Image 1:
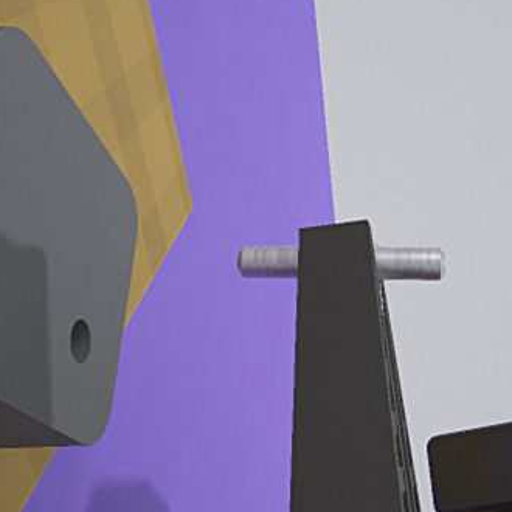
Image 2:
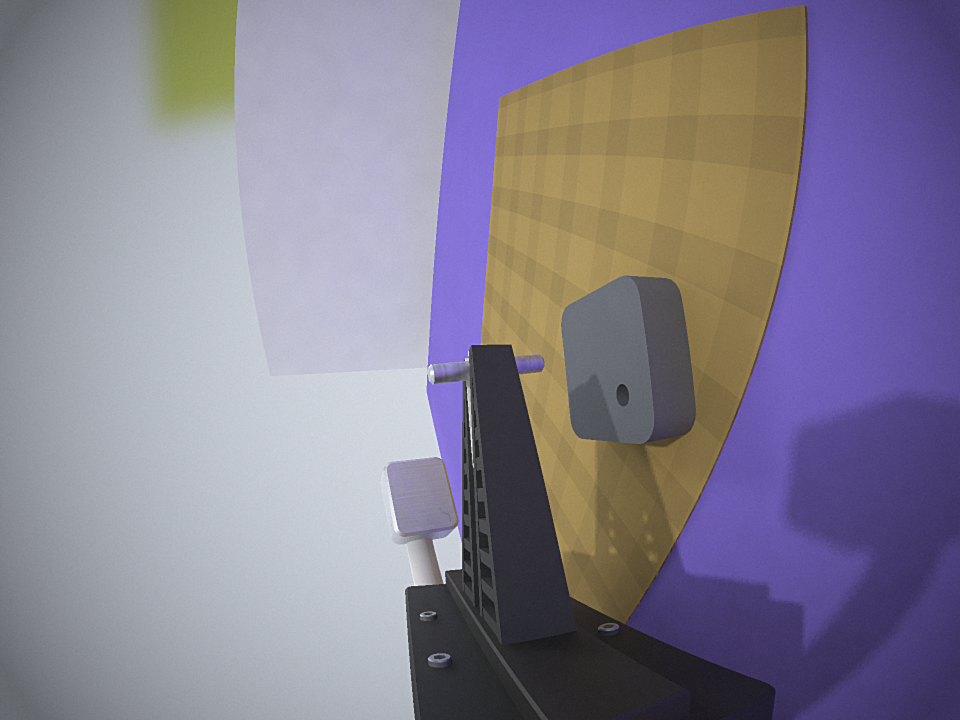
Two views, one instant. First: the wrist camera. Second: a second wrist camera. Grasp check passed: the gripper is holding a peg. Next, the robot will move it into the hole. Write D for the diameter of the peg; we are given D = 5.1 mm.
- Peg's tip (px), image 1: x=240, y=261
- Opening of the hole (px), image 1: x=80, y=341
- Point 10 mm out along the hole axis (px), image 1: x=142, y=338
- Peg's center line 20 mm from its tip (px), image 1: x=367, y=263
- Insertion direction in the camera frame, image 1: [-0.99, 0.06, 0.11]
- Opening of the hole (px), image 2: x=622, y=395
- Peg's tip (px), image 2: x=541, y=362
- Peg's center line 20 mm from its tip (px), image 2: x=473, y=370
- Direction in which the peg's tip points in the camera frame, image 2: [0.94, -0.09, 0.33]
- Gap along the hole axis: 25.0 mm
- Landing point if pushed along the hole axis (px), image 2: x=615, y=358
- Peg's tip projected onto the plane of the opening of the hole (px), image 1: x=88, y=271
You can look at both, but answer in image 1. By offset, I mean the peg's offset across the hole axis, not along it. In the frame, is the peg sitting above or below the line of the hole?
Above
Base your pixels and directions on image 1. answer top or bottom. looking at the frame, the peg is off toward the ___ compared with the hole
top
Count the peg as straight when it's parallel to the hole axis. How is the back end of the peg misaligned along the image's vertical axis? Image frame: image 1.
Tilted down
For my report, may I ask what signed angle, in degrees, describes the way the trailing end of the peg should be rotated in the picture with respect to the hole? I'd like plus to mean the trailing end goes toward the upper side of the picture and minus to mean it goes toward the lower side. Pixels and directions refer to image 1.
+4°
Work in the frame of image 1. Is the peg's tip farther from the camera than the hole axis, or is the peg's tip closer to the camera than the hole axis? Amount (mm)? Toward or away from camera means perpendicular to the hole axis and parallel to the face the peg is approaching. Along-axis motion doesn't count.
3.5 mm farther
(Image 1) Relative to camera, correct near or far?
Near
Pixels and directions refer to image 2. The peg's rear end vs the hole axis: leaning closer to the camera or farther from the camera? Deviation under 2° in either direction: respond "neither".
Closer
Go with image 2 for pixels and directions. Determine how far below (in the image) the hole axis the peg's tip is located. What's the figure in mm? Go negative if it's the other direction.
-11.3
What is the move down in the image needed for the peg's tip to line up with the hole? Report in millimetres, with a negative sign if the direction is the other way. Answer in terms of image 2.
11.3
